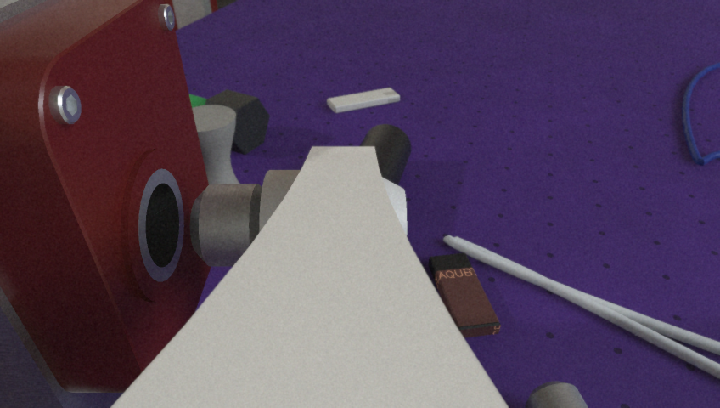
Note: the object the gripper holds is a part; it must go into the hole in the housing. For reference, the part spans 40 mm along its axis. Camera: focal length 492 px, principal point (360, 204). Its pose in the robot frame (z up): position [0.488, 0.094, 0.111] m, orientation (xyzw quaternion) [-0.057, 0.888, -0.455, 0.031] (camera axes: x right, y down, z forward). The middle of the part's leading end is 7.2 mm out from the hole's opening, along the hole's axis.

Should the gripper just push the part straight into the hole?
Yes. It's lined up and straight, so push it straight in.
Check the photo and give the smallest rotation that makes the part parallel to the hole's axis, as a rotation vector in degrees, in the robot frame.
[0, 0, 0]
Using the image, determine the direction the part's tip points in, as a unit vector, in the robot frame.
[0.99, 0.13, 0.00]
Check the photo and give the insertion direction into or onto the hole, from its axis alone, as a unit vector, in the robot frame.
[0.99, 0.13, 0.00]
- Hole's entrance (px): (163, 225)
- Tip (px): (199, 225)
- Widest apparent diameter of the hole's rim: 84 px
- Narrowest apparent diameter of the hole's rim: 34 px
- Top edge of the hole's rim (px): (164, 183)
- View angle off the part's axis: 72°
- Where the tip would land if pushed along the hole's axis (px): (163, 225)
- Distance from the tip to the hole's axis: 0.1 mm
